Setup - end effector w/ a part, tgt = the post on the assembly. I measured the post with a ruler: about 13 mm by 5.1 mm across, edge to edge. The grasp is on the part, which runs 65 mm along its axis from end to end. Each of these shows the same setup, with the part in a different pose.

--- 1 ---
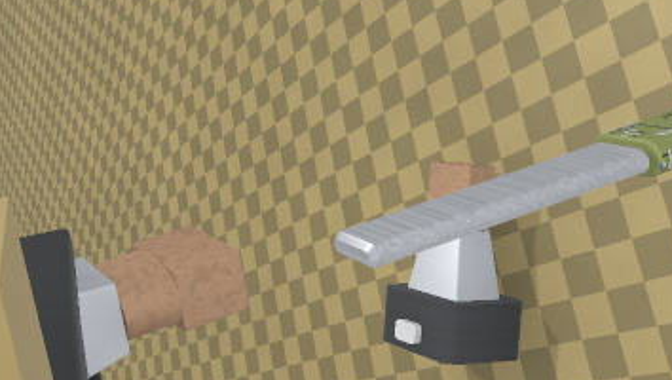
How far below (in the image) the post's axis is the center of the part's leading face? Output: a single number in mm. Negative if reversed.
-5.5
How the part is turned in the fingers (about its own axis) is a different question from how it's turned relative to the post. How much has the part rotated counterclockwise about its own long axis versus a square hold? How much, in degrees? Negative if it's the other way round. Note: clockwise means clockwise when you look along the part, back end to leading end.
0.0
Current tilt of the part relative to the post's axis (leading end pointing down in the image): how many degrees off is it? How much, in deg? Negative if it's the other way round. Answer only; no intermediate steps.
0.0
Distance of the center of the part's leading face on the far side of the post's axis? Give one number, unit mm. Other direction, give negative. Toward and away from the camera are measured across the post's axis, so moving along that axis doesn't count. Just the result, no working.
-3.5

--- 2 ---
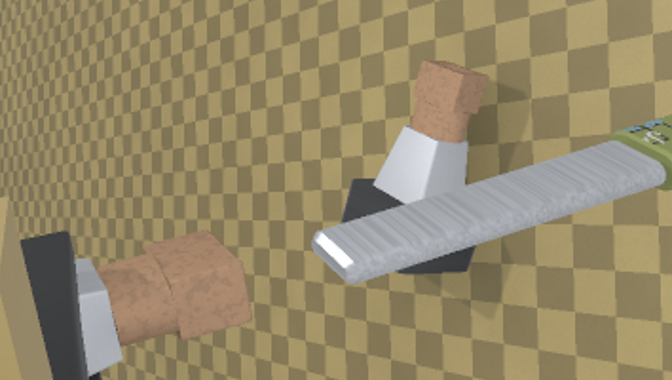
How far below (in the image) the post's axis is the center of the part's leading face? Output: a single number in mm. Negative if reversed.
-2.9
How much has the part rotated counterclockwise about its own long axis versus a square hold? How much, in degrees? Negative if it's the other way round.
0.0
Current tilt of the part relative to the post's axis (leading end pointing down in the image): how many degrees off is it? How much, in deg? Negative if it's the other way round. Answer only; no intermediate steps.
+2.0
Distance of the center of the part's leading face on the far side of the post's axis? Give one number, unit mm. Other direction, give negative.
+3.1

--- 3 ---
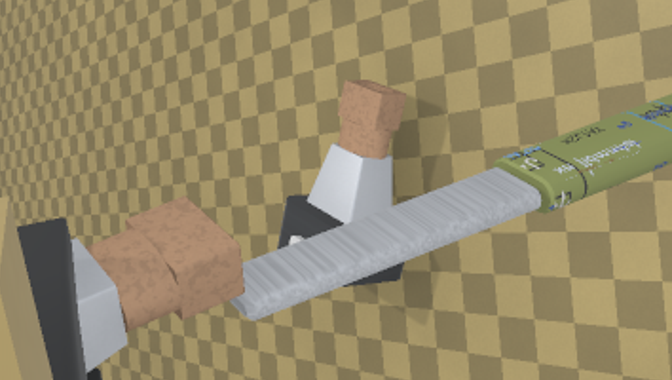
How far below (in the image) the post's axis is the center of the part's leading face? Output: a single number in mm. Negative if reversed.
-10.1
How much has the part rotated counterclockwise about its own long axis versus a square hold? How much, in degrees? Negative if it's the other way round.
-15.3
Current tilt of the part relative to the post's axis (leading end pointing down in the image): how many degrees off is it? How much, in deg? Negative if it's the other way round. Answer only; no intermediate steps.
-2.3
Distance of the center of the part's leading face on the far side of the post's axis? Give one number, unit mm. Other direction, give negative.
-7.3

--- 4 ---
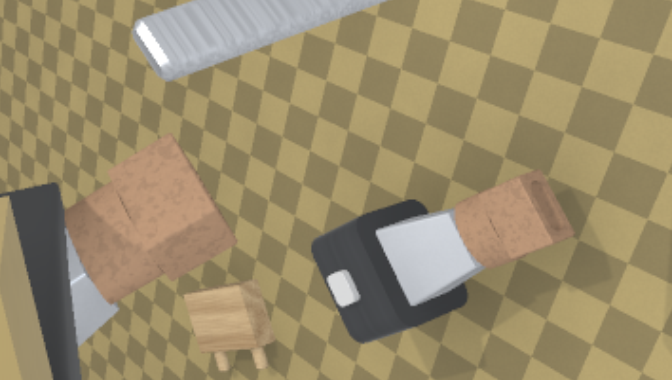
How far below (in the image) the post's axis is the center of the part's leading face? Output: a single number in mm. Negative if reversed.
+24.0
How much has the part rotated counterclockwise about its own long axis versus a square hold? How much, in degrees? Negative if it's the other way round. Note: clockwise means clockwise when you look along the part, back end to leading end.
-31.9
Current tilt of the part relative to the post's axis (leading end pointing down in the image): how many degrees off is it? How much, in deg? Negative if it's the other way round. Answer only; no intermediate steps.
-11.0
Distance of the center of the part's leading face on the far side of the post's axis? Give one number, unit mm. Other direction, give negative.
-10.8
